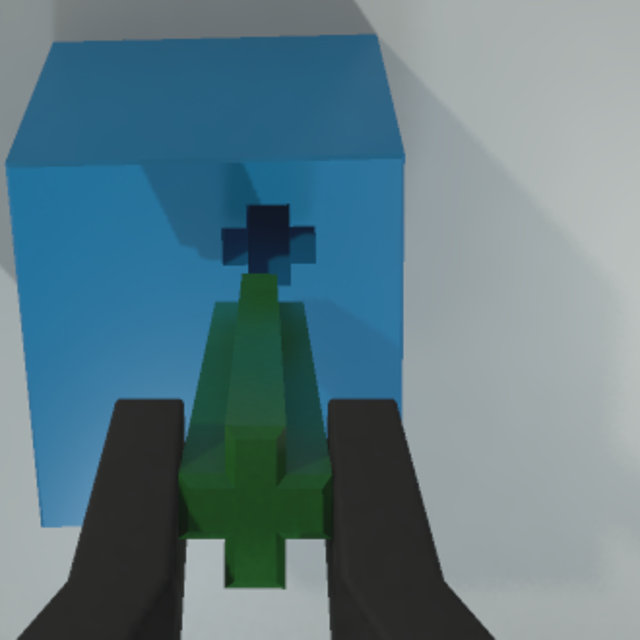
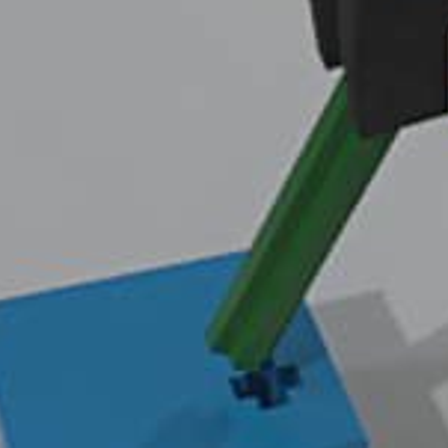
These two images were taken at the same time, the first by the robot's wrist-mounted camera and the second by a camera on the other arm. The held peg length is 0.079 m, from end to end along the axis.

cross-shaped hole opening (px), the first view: [268, 245]
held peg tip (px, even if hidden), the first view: [259, 318]
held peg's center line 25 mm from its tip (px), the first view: [258, 357]
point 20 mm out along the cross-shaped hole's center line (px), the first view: [270, 327]
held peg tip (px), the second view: [234, 351]
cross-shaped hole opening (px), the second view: [266, 382]
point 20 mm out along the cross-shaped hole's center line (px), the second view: [265, 313]
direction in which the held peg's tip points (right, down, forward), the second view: [-0.44, 0.64, 0.63]
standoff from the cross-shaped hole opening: 9.5 mm
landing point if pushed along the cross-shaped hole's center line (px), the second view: [235, 382]
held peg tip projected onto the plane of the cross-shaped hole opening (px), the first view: [259, 280]
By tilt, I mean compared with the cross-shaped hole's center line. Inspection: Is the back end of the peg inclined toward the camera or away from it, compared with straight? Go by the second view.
The back end is inclined 7° away from the camera.
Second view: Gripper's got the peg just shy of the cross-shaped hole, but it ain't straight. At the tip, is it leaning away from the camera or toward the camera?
Toward
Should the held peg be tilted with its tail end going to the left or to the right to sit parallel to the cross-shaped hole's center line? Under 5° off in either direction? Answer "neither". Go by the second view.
left
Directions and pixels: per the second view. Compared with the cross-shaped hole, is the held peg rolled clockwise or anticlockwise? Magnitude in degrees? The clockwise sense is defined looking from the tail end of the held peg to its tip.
2° clockwise
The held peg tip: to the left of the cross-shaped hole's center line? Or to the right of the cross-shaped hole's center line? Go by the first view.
left
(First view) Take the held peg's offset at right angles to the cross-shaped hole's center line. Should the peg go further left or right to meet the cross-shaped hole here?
right
